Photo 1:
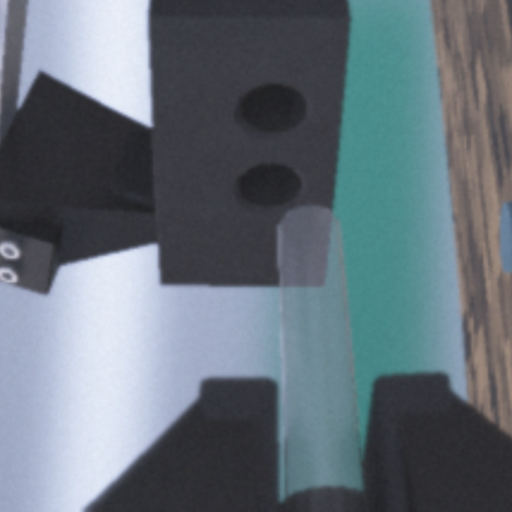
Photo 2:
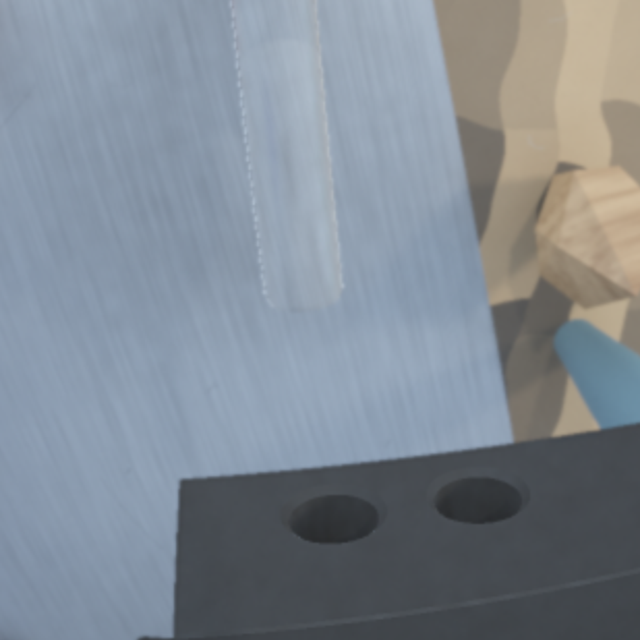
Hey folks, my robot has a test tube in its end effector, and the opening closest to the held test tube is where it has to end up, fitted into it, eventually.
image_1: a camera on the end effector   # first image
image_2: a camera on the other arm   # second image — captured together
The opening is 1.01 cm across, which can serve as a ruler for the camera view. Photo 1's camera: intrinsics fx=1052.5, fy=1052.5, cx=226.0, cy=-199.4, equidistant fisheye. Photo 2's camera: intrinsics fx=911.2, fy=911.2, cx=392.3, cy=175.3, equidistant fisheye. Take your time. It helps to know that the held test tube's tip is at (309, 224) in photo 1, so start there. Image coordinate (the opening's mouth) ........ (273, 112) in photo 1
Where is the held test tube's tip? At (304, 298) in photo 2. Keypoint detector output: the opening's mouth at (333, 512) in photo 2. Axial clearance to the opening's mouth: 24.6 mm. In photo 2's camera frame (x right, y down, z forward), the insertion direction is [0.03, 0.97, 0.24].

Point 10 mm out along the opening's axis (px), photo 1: (275, 157)
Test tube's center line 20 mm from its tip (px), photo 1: (316, 338)
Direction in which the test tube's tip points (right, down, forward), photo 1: [0.02, -0.36, 0.93]
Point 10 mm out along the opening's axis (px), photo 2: (328, 436)
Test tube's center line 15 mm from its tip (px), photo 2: (289, 159)
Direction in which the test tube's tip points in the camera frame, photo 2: [0.08, 0.96, 0.25]
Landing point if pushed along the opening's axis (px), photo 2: (318, 494)
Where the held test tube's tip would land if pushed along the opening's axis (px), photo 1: (300, 106)
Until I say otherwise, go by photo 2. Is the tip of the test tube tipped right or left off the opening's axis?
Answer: Right
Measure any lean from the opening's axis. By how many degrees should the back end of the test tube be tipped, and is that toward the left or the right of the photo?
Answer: 3°, toward the right.
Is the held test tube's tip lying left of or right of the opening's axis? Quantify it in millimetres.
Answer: 1.5 mm left
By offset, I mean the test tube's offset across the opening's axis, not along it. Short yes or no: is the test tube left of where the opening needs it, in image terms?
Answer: Yes
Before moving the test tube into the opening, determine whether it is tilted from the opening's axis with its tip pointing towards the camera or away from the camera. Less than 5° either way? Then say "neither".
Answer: neither
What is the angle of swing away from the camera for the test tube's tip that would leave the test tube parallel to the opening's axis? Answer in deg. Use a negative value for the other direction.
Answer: -1
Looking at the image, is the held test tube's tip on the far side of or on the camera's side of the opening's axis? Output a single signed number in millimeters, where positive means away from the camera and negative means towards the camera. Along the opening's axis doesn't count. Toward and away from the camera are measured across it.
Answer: +3.8
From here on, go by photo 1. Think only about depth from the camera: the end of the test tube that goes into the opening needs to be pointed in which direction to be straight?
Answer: Toward the camera
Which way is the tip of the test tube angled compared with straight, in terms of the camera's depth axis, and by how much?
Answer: Away from the camera, 3°
